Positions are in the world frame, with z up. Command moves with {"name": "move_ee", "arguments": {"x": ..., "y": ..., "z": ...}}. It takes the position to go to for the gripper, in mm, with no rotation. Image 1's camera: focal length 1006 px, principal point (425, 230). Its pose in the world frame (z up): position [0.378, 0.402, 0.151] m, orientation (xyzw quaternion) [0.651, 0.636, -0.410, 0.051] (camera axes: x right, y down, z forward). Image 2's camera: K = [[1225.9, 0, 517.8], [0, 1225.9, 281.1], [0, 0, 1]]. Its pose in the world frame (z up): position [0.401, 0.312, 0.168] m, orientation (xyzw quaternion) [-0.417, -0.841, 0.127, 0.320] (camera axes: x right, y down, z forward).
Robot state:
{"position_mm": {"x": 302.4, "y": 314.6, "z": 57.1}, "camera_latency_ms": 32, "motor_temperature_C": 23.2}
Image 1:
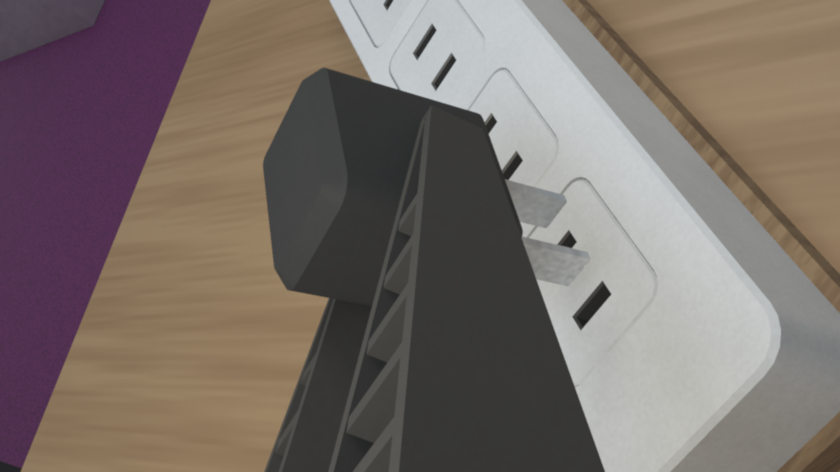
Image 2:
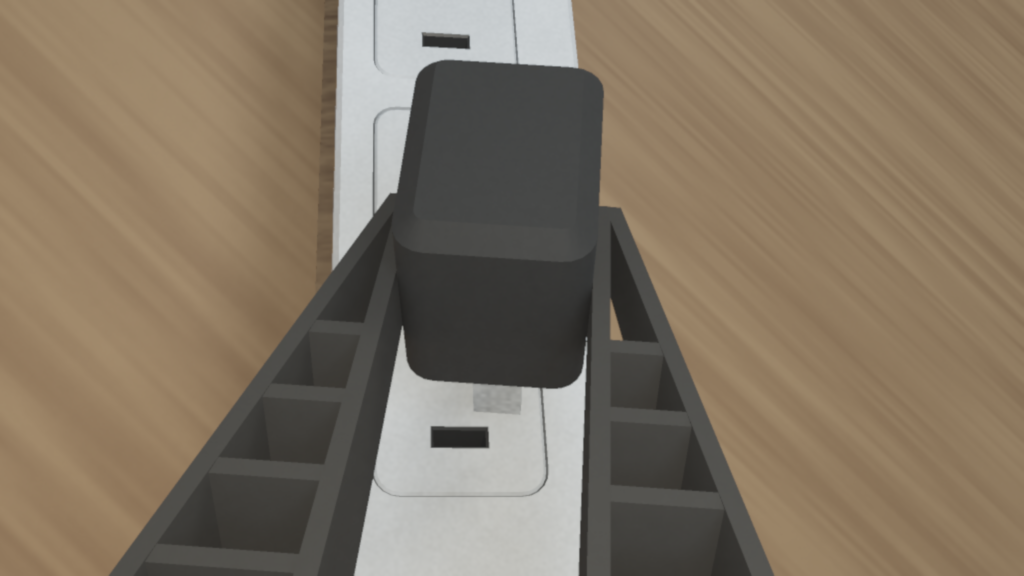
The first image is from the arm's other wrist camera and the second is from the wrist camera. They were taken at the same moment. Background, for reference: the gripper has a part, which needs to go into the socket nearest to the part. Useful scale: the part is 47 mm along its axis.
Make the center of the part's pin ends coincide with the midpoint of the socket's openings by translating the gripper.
{"name": "move_ee", "arguments": {"x": 305.8, "y": 312.4, "z": 50.7}}
